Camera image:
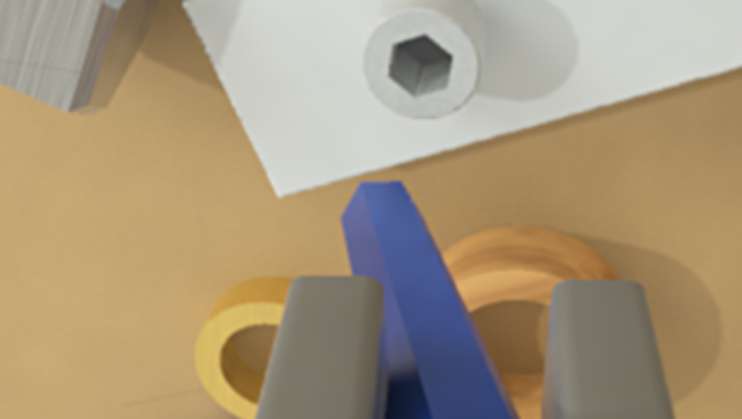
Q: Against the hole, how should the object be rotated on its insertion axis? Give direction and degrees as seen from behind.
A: Anticlockwise 21°
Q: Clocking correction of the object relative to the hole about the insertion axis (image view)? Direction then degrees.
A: CCW 21 deg
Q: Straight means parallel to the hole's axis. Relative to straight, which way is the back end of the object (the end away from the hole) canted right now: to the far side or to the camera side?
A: Camera side
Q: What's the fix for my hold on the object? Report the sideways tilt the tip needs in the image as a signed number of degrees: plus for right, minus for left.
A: 8°
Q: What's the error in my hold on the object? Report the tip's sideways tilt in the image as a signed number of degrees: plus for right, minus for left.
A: -8°
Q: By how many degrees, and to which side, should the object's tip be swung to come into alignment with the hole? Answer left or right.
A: 8 degrees, right
